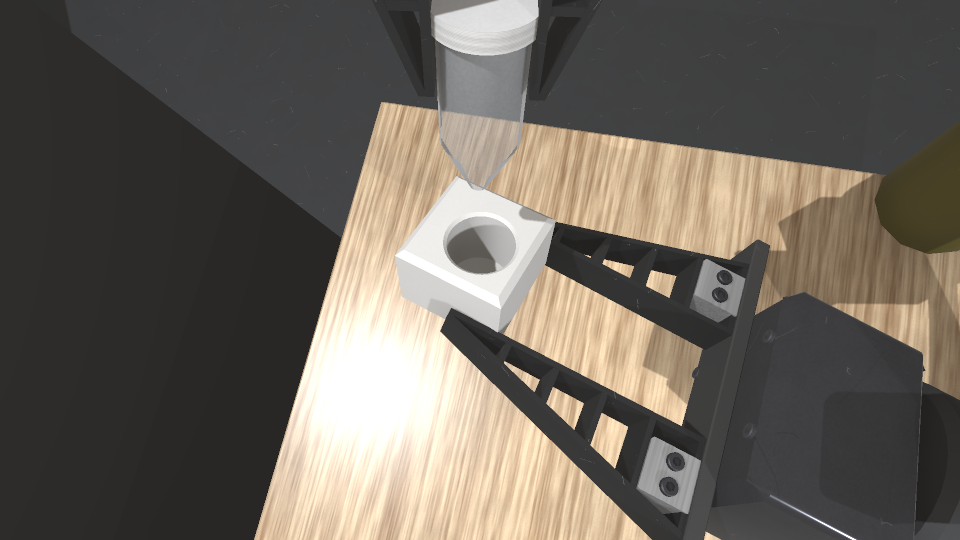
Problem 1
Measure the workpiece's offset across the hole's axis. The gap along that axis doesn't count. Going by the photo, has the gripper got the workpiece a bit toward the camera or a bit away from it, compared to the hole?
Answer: A bit away from the camera, 4.0 mm.

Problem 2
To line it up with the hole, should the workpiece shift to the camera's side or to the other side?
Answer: the camera's side

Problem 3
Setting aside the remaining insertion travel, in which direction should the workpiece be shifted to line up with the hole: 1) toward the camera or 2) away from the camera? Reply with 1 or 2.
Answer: 1

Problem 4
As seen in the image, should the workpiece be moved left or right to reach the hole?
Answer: Right

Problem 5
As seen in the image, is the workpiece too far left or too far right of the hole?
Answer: Too far left

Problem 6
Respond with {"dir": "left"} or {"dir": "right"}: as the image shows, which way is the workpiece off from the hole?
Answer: {"dir": "left"}
